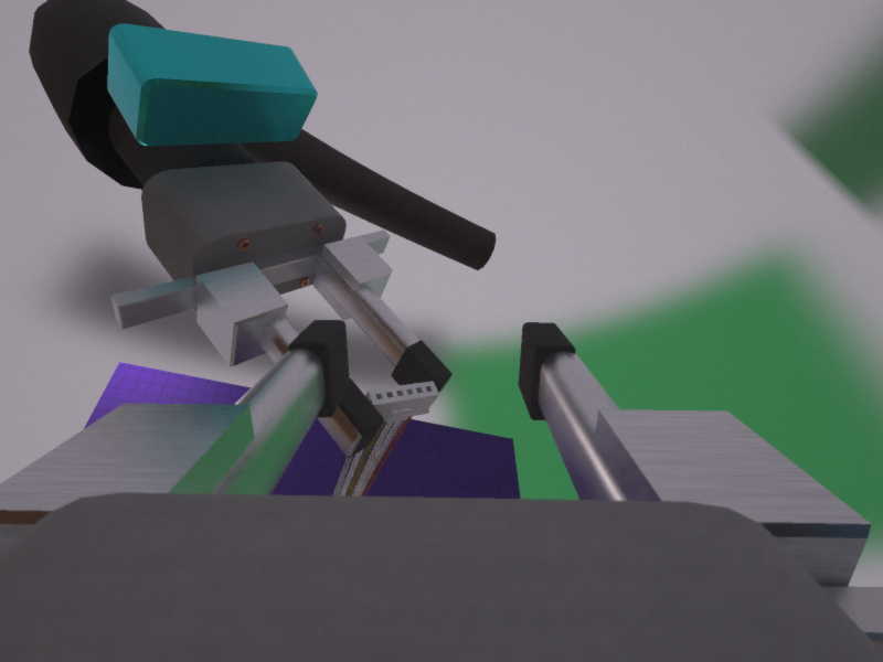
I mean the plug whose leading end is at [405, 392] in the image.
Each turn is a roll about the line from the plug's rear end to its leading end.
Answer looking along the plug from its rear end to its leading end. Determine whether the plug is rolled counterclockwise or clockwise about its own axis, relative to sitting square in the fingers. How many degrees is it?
Counterclockwise, 22°
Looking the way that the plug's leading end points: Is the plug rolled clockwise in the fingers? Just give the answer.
No
